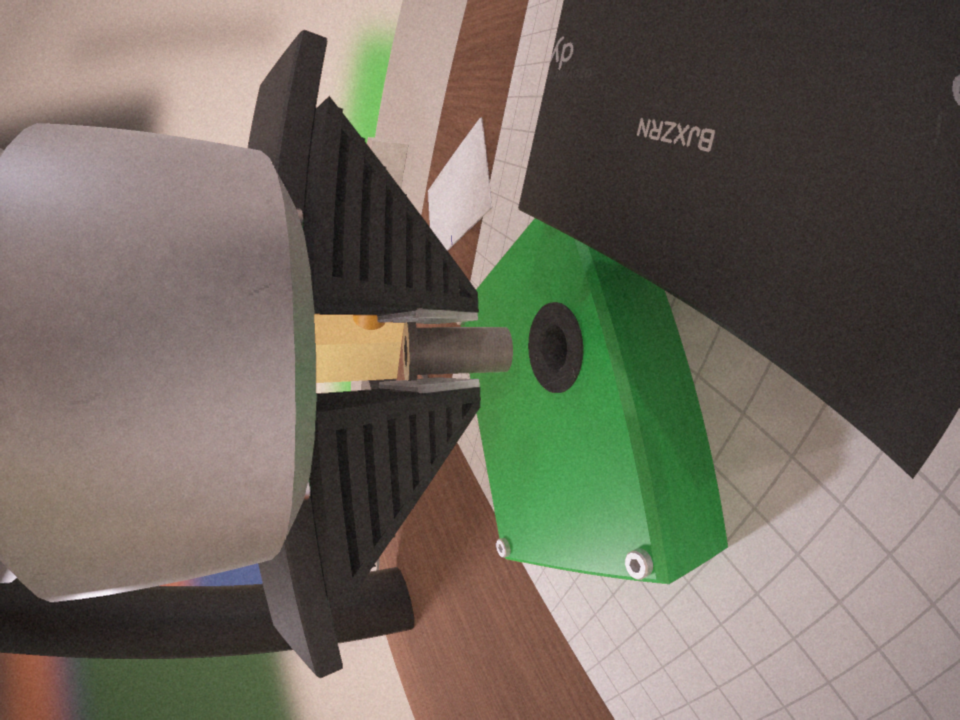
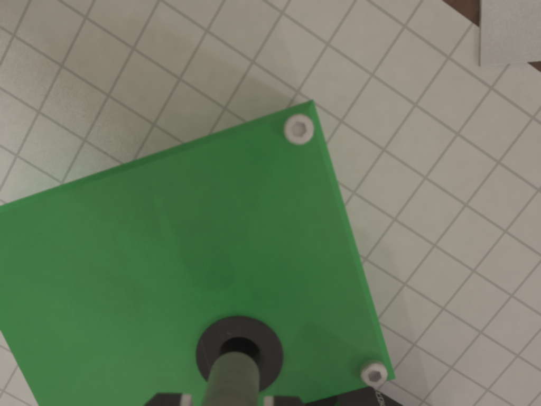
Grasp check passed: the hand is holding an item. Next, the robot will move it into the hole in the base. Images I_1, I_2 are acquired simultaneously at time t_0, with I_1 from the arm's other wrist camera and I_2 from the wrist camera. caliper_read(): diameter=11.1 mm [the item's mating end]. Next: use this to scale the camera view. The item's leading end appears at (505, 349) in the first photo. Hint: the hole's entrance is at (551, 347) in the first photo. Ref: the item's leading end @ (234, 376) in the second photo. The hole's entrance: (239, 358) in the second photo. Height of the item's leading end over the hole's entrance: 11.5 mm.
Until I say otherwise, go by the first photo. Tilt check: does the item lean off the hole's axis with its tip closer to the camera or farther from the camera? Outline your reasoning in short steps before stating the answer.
If it were straight, the item would be seen about 61° from end-on
It's seen about 71° from end-on
Its tail end leans 71 - 61 = 10° farther from the camera, so its tip points closer to the camera
Answer: closer

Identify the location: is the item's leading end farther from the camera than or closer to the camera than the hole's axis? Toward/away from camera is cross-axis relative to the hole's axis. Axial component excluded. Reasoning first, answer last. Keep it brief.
The first photo: tip at (505, 349), hole at (551, 347)
The second photo: tip at (234, 376), hole at (239, 358)
Let g be the gap along the axis, d the offset away from the first photo's camera, and s the offset downward in the first photo
s ≈ -0.1 mm
In the first photo it looks 11.4 mm out along the axis: 0.82 g + 0.57 d = 11.4
In the second photo it looks 3.8 mm out along the axis: 0.57 g - 0.81 d + 0.11 s = 3.8
Solving: g = 11.5 mm, d = 3.4 mm
Answer: farther
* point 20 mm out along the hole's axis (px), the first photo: (479, 350)
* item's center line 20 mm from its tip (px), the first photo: (424, 351)
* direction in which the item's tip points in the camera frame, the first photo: [0.96, -0.02, 0.27]
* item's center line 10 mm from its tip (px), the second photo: (230, 401)
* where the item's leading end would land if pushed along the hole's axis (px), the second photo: (239, 346)
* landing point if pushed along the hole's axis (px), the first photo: (543, 347)

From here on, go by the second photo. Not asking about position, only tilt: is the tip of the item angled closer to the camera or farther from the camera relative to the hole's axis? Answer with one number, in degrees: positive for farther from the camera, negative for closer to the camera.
9
